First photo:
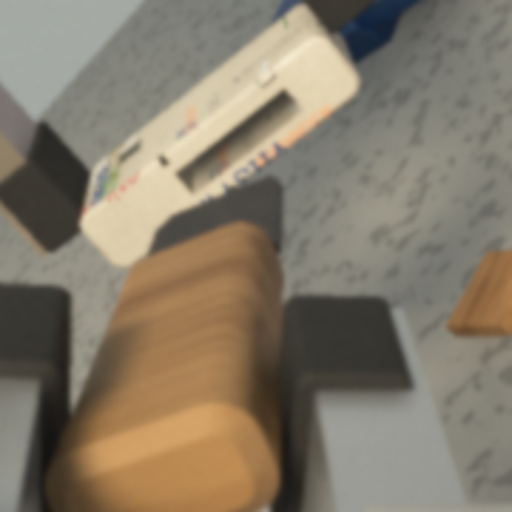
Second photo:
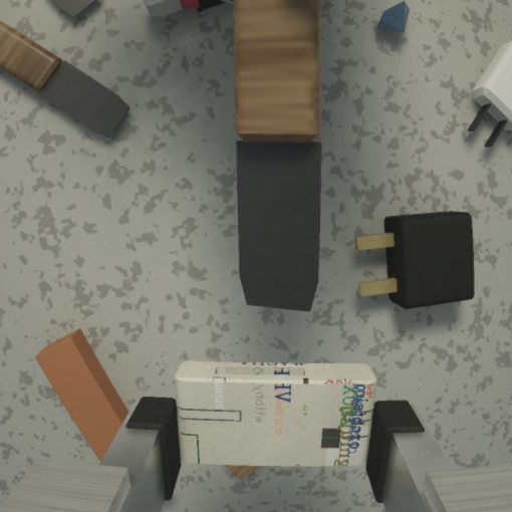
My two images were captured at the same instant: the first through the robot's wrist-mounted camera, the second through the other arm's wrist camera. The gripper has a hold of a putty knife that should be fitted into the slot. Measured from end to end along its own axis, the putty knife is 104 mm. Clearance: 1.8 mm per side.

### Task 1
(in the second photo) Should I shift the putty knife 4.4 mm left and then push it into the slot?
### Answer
Not yet. Tilt the putty knife's tail end 7 deg away from the camera, pivoting on its tip. Roll it 16 deg counterclockwise, as seen from its tail end. Then make that move, and slide it straight in.
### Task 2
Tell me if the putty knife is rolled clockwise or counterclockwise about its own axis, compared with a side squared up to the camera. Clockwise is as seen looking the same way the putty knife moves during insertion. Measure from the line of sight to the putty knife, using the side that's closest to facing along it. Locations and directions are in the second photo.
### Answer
Clockwise
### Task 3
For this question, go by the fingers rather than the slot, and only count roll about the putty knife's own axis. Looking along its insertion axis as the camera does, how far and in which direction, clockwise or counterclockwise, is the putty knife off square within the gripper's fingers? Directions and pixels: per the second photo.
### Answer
It's 26° counterclockwise off square in the fingers.
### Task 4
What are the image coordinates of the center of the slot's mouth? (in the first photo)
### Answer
[238, 142]
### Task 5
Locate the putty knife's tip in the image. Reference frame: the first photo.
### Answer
[221, 197]
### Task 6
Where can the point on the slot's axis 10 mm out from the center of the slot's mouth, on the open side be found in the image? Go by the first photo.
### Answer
[240, 161]
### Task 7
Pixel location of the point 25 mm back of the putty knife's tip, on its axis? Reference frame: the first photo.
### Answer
[212, 240]
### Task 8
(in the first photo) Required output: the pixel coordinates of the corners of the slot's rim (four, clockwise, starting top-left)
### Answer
[173, 173], [284, 87], [304, 110], [193, 196]
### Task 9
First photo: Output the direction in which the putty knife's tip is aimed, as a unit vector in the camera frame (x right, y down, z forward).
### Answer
[0.13, -0.10, 0.99]
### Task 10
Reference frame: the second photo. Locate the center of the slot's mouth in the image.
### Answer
[260, 370]
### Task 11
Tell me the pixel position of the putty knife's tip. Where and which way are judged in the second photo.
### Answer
[278, 307]
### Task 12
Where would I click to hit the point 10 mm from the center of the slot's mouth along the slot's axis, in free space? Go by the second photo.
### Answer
[260, 335]
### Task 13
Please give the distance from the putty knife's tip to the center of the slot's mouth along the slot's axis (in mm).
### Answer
17.4
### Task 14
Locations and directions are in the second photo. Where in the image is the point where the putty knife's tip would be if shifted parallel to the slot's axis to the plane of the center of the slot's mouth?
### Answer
[276, 370]
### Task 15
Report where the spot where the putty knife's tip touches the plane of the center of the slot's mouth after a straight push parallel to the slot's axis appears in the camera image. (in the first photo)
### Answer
[220, 160]
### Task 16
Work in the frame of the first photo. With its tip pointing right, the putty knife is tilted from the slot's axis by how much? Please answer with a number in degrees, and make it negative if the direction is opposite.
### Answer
3
